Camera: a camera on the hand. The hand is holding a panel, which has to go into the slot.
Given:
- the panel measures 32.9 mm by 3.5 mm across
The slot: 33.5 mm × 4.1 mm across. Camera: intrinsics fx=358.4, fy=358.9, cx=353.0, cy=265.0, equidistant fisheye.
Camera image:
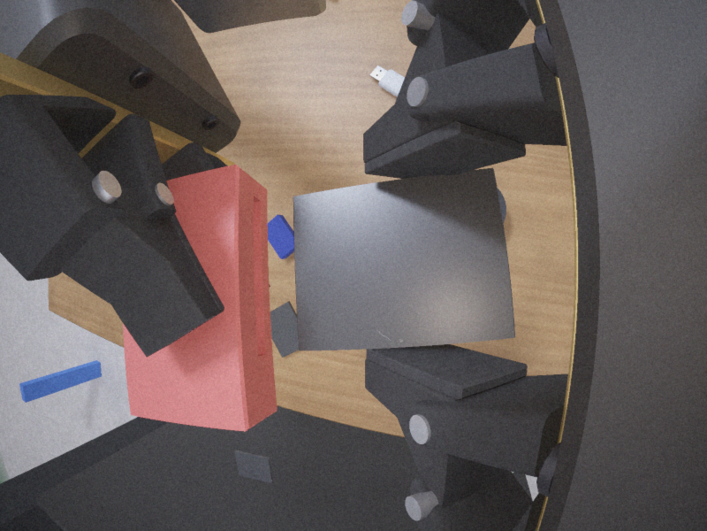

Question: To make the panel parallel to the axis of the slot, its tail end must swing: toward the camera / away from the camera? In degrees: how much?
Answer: 5.8 deg away
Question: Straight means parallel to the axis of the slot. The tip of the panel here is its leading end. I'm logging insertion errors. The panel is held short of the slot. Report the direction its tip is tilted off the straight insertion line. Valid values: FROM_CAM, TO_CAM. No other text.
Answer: FROM_CAM
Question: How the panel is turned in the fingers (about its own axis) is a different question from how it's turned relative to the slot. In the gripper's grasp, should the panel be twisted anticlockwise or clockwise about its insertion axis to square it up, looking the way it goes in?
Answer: Anticlockwise
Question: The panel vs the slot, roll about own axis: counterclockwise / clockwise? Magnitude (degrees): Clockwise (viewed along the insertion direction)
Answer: 0.9 deg clockwise
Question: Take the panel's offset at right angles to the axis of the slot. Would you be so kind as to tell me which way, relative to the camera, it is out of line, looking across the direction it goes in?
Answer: Away from the camera
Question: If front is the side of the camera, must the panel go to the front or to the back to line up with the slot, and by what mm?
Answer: To the front, 3.8 mm.
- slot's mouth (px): (258, 274)
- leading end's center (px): (298, 272)
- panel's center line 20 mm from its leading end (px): (391, 262)
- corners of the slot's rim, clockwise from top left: (253, 195), (261, 201), (266, 354), (258, 356)
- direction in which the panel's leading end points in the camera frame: [-0.96, 0.10, 0.26]
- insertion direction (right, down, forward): [-0.98, 0.09, 0.16]
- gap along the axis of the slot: 7.6 mm
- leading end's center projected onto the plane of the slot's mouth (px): (265, 275)
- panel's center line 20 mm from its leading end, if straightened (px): (392, 264)
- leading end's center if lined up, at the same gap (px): (292, 271)
